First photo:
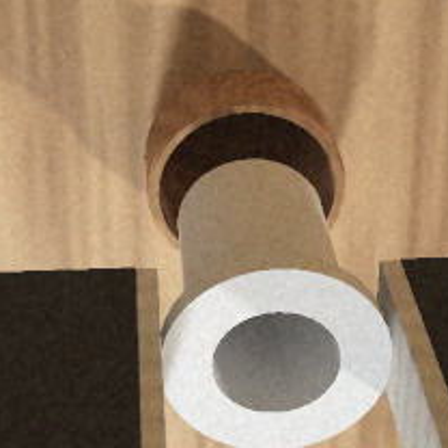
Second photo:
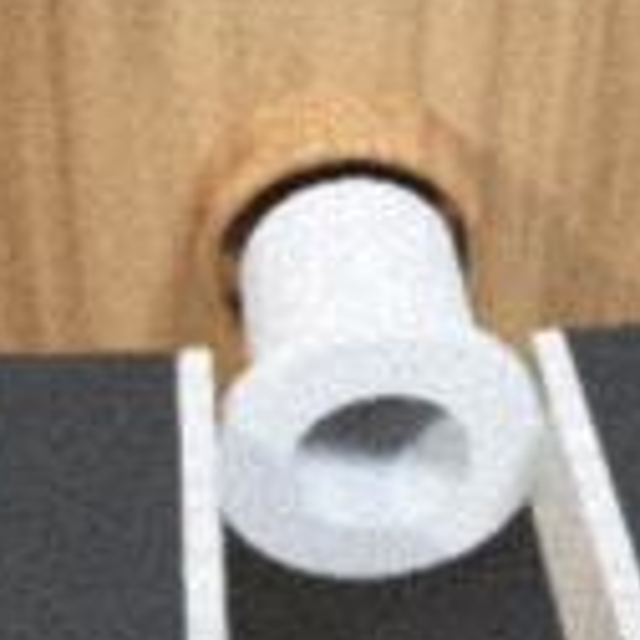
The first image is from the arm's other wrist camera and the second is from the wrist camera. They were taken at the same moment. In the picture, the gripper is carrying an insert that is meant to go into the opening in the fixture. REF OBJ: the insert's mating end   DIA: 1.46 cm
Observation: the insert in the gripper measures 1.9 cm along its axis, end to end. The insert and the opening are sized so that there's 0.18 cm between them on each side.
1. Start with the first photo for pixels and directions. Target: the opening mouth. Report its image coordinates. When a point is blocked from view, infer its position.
(246, 191)

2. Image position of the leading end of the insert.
(250, 220)

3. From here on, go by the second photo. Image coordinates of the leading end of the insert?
(347, 270)

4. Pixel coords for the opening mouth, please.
(343, 263)

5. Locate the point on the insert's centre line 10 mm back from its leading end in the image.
(364, 364)

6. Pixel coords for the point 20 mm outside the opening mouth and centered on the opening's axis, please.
(374, 472)

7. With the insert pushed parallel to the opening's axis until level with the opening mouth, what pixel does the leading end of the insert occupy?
(343, 245)

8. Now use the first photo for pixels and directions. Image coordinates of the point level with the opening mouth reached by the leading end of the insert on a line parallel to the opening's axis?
(247, 205)

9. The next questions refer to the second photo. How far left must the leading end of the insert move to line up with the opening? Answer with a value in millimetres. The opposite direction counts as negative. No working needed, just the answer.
0

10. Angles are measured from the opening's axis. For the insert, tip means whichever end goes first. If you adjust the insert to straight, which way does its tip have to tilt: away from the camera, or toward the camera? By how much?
Toward the camera, 3.6 degrees

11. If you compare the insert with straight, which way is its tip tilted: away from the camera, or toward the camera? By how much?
Away from the camera, 3.6 degrees

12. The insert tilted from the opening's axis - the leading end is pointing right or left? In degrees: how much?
0.6° left
